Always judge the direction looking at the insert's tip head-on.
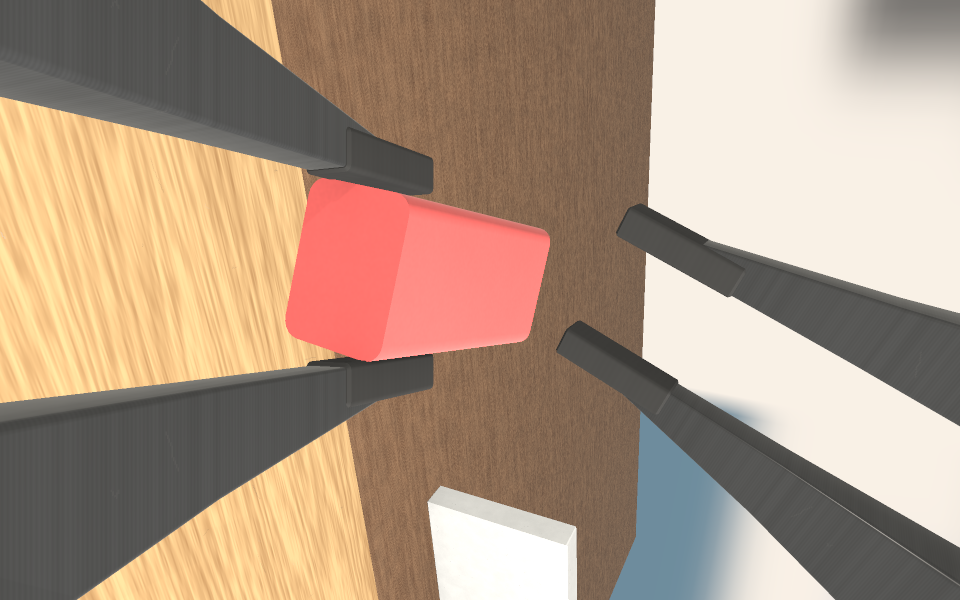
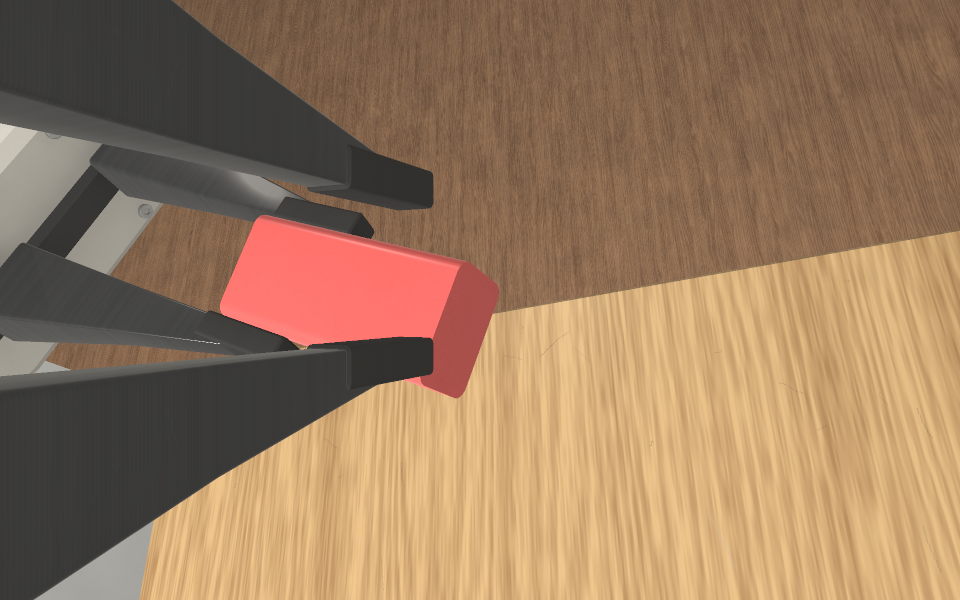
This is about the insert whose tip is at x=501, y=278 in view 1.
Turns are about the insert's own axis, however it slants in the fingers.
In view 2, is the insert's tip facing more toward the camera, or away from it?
toward

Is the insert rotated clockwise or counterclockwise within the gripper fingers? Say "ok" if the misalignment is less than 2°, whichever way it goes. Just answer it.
counterclockwise
